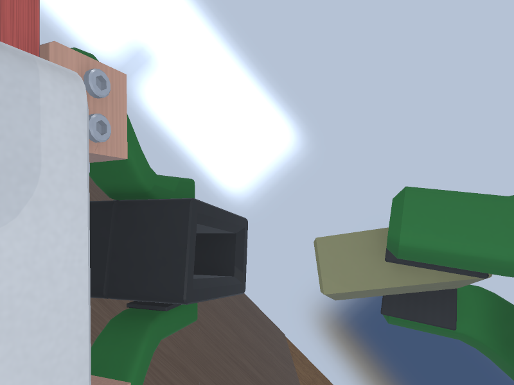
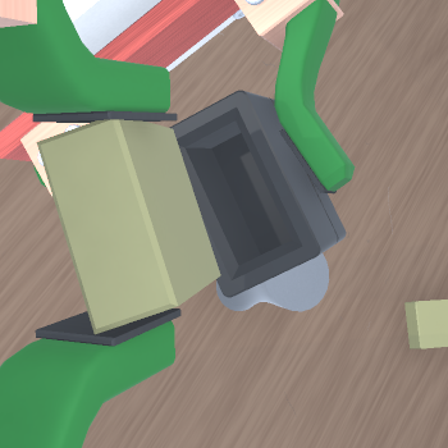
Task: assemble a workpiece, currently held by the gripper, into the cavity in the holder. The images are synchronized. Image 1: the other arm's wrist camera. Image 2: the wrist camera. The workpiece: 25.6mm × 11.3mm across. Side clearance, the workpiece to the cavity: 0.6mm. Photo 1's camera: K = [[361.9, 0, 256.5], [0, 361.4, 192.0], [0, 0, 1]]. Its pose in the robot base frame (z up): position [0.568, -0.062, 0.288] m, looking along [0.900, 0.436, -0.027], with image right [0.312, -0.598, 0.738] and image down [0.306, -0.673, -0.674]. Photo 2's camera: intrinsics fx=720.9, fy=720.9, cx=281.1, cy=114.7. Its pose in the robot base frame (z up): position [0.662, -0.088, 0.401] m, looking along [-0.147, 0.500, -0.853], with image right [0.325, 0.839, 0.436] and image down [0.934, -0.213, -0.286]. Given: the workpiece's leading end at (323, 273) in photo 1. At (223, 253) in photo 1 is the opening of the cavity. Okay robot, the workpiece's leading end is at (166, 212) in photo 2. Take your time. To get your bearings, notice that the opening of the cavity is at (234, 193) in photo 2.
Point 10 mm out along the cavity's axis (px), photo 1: (260, 253)
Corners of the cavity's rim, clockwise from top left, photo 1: (201, 222), (242, 233), (240, 276), (197, 279)
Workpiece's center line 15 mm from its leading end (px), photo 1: (391, 265)
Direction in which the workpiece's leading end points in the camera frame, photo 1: [-0.96, 0.17, 0.24]
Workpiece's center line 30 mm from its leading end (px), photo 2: (105, 222)
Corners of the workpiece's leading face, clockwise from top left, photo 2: (117, 153), (171, 134), (216, 272), (160, 291)
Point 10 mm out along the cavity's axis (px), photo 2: (217, 196)
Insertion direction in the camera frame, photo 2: [0.25, 0.05, 0.97]
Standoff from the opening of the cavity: 25.4 mm
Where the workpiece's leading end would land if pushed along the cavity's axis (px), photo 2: (217, 202)
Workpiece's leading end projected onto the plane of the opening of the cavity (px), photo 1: (222, 269)

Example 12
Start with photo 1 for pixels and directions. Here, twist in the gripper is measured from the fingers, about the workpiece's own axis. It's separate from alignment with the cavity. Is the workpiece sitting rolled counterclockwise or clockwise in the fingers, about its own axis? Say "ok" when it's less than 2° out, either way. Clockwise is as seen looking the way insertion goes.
Counterclockwise

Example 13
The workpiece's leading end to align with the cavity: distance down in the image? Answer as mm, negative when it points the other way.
-4.0

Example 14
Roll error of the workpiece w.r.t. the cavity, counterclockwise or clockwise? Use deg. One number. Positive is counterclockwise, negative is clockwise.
-7

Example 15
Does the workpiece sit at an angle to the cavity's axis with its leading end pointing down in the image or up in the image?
Down

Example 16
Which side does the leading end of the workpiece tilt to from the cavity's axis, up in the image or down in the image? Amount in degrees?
Down, 9°

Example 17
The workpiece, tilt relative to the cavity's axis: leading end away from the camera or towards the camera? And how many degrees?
Towards, 2°

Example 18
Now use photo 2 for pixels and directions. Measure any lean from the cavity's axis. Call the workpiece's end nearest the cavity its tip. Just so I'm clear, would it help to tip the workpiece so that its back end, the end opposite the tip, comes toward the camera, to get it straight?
No
